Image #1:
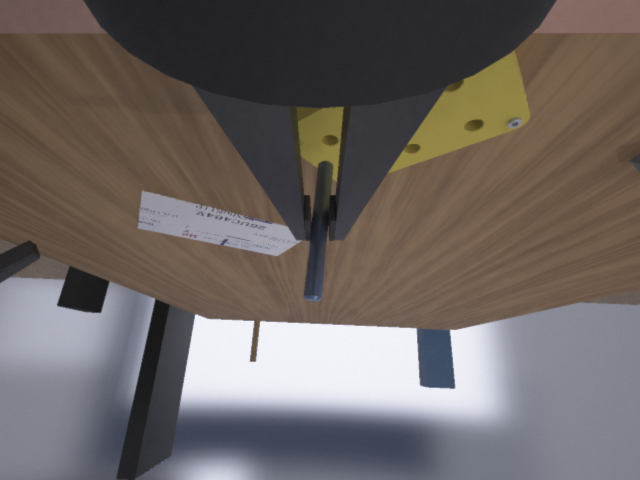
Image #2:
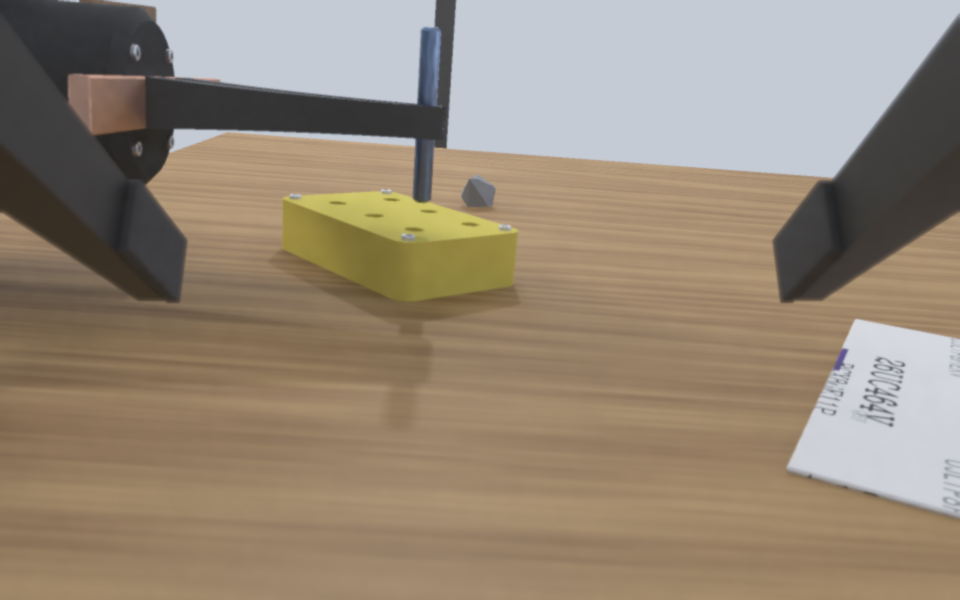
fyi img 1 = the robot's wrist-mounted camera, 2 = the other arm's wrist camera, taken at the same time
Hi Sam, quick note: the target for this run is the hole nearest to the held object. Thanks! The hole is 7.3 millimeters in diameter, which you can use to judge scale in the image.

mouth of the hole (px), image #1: (330, 140)
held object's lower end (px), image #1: (325, 163)
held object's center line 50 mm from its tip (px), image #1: (314, 274)
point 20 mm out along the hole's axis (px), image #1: (328, 180)
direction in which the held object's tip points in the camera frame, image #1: [0.09, -0.93, 0.35]
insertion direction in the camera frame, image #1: [0.04, -0.94, 0.35]
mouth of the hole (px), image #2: (414, 229)
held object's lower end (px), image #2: (421, 201)
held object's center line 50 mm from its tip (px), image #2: (429, 57)
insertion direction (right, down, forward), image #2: [-0.08, 0.96, 0.28]
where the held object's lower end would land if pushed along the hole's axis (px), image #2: (420, 230)
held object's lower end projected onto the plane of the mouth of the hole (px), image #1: (326, 143)
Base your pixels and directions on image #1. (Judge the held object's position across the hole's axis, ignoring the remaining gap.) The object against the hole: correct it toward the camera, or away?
toward the camera
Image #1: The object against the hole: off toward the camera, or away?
away
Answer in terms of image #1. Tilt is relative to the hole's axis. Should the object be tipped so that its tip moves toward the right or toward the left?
Its tip should move toward the left.
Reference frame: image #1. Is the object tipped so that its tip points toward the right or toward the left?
Its tip points toward the right.
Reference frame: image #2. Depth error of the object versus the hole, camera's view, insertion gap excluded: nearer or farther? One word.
nearer
